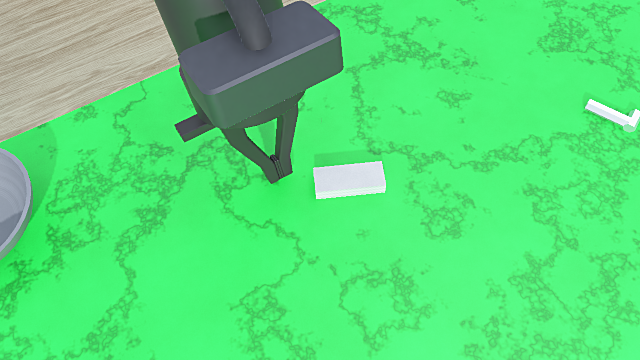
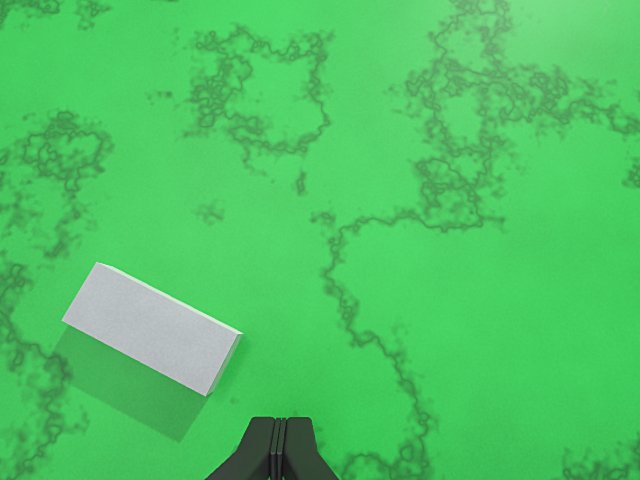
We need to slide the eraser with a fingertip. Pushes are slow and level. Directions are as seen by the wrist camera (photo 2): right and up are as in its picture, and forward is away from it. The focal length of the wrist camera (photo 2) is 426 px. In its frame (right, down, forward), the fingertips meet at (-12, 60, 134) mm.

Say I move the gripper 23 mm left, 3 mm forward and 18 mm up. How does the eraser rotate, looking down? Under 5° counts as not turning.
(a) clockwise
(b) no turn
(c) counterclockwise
b

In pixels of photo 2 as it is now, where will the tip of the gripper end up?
(210, 371)

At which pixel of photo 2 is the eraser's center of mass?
(156, 327)
